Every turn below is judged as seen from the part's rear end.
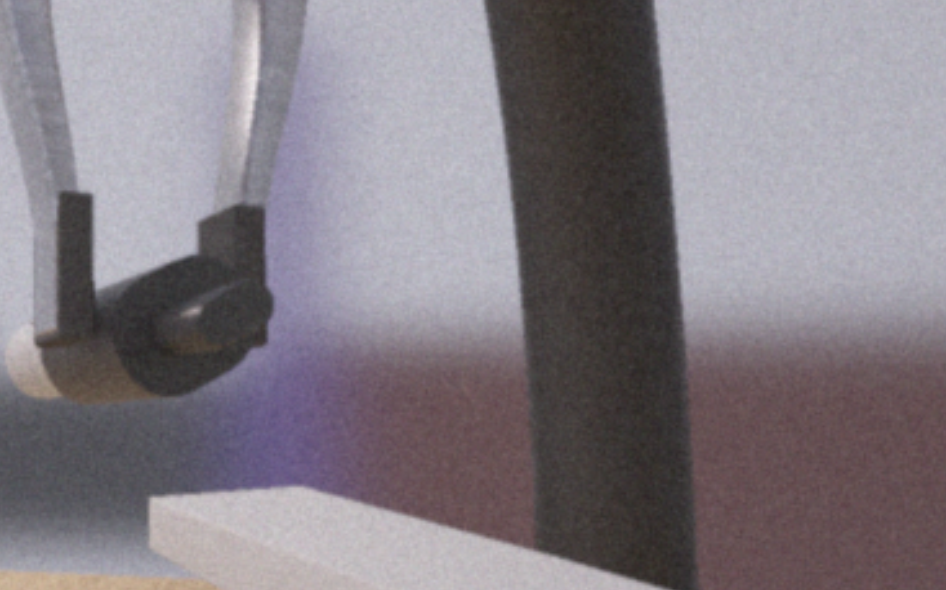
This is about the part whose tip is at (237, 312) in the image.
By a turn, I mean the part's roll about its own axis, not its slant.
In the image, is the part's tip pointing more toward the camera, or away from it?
Toward

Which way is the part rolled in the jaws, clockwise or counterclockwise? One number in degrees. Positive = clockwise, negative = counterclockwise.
28
